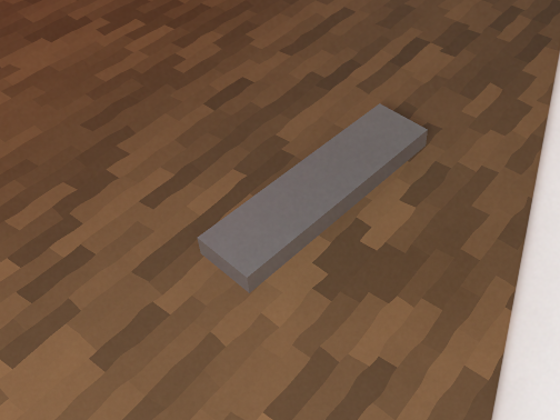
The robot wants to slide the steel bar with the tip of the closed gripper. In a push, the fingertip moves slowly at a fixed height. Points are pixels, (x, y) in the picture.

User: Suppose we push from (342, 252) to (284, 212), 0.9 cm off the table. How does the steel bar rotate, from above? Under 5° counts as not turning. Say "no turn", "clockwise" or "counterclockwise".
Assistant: clockwise

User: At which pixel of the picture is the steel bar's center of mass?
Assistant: (322, 187)

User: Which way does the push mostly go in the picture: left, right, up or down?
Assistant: left
